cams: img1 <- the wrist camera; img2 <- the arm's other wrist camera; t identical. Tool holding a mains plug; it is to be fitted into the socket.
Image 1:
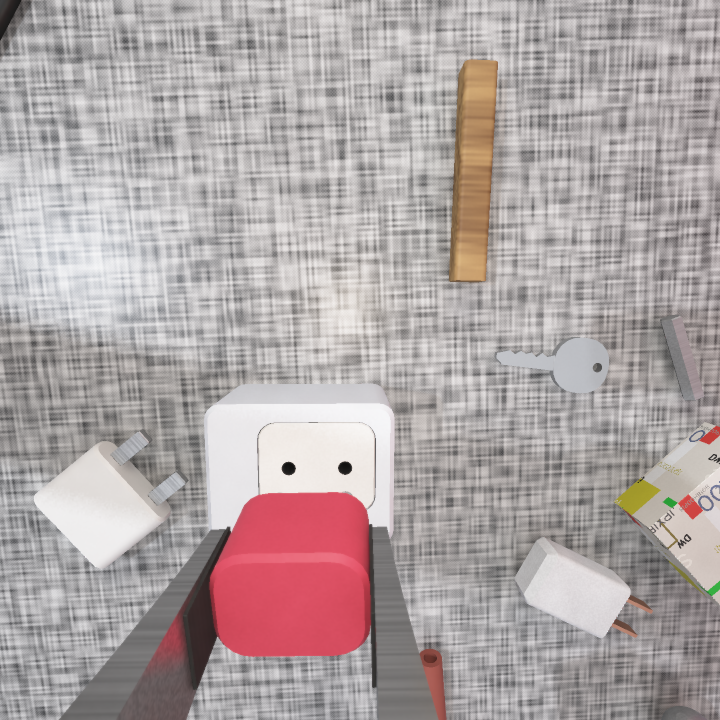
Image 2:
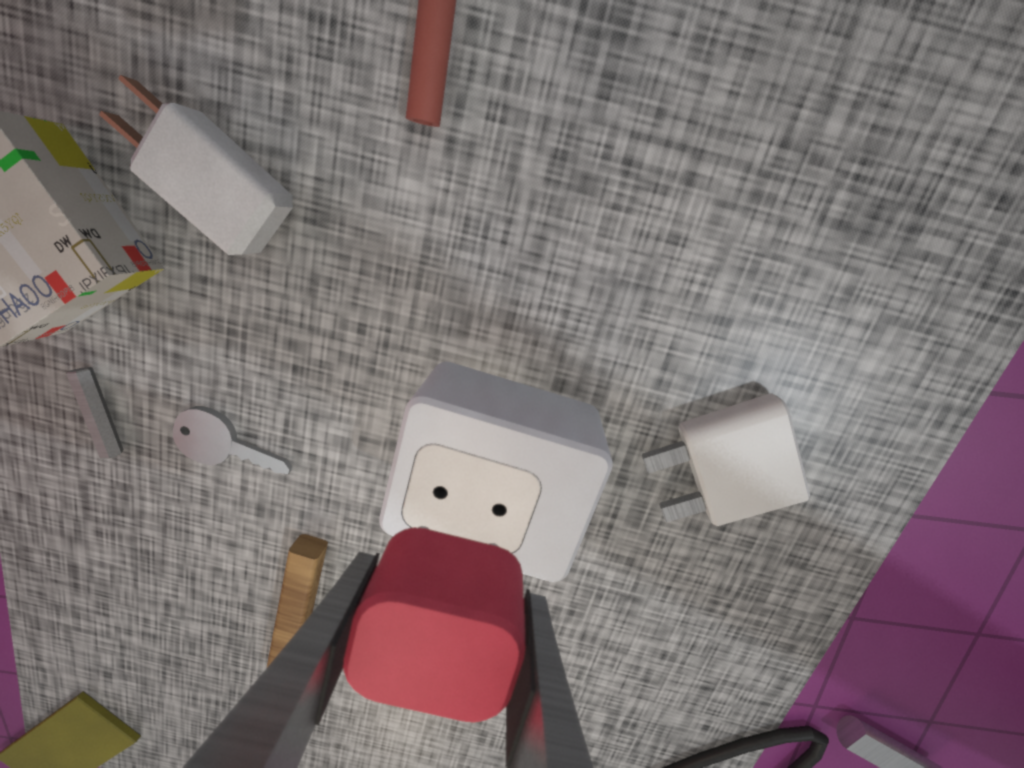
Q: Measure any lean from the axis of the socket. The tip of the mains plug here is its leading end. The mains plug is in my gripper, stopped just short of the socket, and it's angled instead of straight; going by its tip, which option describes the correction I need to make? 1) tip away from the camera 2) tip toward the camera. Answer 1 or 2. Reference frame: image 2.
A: 2
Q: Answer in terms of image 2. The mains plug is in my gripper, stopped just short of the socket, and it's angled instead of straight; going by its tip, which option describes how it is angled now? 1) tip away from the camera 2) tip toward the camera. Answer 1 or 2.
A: 1
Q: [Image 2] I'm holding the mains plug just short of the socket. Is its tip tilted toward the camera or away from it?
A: Away from the camera.
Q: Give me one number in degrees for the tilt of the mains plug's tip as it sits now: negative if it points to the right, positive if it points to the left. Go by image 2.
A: +2°
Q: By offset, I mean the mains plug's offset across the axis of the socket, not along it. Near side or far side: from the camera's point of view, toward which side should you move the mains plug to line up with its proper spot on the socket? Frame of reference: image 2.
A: Far side
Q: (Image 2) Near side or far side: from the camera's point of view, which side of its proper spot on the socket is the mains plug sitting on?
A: Near side
